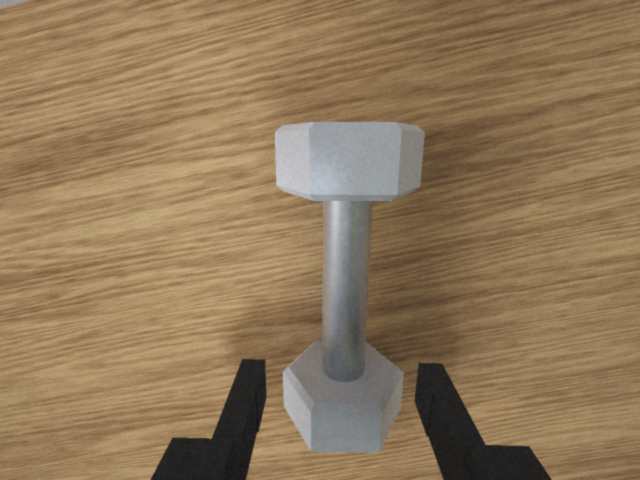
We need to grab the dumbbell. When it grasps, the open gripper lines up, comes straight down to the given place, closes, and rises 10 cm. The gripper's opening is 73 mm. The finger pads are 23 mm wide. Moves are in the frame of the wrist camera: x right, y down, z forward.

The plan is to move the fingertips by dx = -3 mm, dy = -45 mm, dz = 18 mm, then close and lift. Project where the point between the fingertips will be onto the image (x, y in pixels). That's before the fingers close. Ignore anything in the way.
(333, 281)

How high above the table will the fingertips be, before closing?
26 mm

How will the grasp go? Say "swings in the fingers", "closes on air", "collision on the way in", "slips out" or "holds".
holds

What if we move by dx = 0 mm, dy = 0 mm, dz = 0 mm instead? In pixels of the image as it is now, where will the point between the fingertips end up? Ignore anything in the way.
(341, 380)

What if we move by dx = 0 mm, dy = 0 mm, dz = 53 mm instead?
(335, 345)

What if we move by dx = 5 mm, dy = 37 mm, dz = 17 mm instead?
(348, 435)

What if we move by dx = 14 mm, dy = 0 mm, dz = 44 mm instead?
(358, 349)
